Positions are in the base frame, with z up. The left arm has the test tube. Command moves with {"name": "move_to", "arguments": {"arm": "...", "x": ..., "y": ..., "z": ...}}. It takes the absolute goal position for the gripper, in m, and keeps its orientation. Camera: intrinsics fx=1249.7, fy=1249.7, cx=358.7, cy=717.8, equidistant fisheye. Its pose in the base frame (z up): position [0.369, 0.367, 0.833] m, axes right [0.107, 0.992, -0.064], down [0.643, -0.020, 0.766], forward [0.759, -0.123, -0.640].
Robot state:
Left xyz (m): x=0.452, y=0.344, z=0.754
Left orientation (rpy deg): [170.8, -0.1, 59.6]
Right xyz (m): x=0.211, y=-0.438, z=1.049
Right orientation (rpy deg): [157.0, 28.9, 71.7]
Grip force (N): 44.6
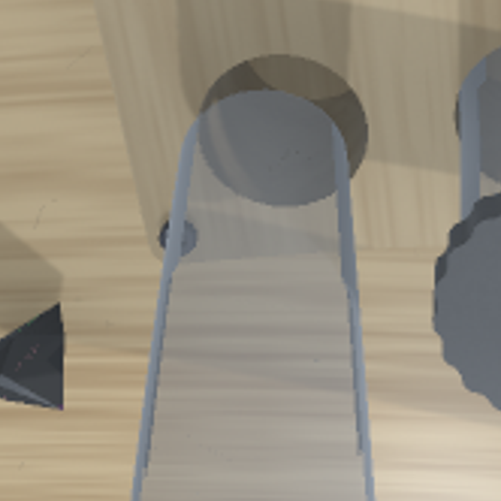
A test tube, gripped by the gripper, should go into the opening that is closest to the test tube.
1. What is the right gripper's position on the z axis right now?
1.049

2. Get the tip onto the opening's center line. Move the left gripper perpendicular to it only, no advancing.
{"name": "move_to", "arguments": {"arm": "left", "x": 0.451, "y": 0.346, "z": 0.754}}
